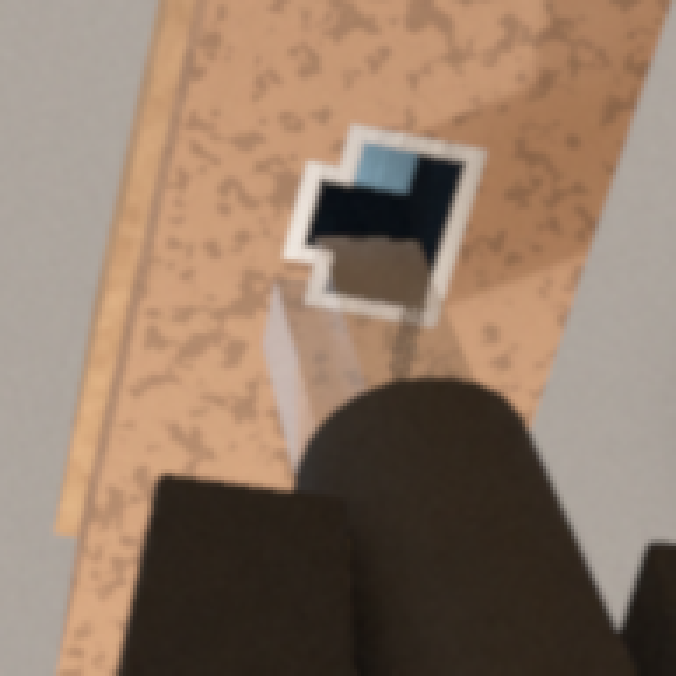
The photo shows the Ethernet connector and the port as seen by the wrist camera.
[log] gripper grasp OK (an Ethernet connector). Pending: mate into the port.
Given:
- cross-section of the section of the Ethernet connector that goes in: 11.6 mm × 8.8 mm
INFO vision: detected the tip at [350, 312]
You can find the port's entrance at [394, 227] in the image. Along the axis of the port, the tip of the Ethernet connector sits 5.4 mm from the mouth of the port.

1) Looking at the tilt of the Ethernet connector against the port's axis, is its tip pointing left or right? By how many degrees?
Left, 9.5°
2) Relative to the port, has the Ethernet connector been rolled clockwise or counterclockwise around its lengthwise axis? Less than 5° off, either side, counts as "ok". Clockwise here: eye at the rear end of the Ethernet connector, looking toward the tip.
ok
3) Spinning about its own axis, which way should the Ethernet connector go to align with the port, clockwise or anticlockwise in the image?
It should go clockwise.
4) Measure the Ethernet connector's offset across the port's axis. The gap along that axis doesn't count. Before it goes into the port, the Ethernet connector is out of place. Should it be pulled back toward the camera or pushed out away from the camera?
Pulled back
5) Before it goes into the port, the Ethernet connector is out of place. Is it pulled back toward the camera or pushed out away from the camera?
Pushed out
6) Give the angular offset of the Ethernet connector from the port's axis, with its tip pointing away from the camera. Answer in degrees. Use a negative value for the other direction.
-3.5
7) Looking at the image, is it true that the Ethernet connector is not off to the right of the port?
Yes
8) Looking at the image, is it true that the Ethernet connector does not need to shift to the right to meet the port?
No
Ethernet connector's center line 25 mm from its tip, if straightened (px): [371, 615]
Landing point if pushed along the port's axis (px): [347, 264]
